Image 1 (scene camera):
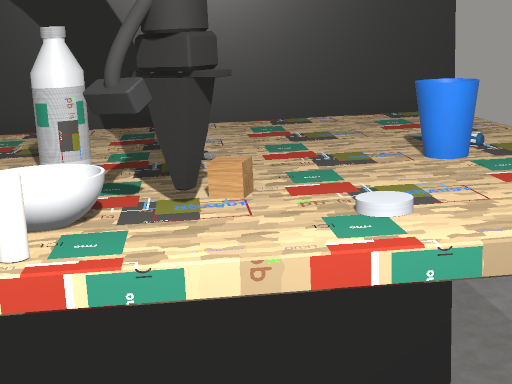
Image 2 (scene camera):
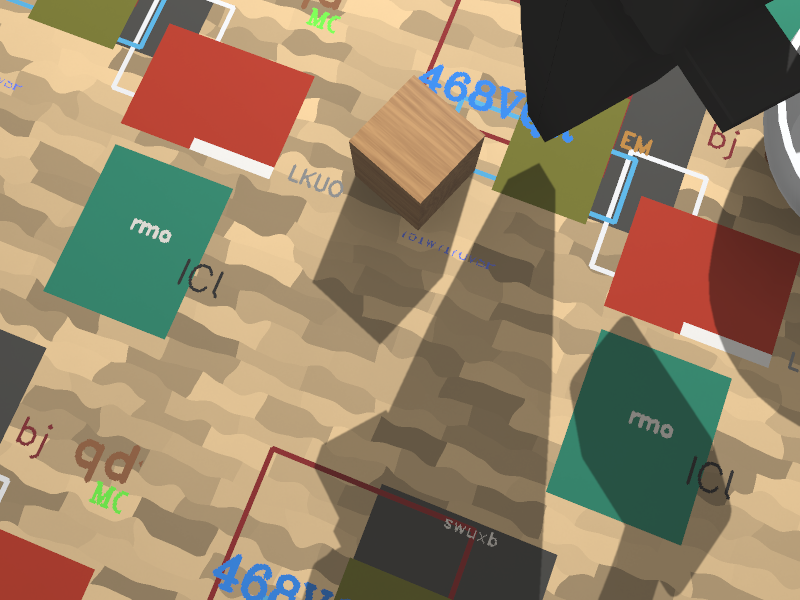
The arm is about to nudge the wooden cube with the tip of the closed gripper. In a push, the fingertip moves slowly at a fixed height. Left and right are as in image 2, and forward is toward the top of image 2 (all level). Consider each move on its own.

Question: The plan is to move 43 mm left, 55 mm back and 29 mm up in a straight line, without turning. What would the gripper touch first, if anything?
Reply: Nothing

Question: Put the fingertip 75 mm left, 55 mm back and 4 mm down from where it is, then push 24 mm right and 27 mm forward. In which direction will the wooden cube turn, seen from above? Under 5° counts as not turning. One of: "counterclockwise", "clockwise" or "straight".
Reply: counterclockwise

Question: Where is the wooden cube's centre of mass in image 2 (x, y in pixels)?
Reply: [415, 156]

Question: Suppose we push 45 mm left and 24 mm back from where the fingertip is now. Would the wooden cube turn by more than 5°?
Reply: Yes

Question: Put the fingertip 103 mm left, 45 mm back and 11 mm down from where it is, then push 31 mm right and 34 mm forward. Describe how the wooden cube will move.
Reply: It slides, and turns clockwise by about 25° (seen from above).

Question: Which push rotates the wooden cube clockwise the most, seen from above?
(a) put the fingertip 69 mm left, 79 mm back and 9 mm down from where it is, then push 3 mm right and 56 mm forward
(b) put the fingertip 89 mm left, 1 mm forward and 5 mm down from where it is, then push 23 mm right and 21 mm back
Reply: (a)
